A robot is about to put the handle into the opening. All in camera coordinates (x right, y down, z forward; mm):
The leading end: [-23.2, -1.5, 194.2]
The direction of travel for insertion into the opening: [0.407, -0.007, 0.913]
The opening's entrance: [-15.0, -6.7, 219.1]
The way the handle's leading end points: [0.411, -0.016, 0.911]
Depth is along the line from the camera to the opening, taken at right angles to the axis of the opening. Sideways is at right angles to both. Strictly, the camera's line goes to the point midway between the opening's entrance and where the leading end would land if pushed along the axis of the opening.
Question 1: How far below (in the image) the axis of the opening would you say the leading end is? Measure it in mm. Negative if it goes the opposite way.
+4.9
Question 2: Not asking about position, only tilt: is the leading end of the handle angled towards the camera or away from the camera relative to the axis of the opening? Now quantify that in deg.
0.3° towards
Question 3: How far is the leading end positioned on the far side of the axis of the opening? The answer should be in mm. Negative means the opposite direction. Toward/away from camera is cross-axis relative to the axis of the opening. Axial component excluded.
-2.8
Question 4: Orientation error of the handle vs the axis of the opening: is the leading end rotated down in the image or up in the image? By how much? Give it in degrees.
0.5° up
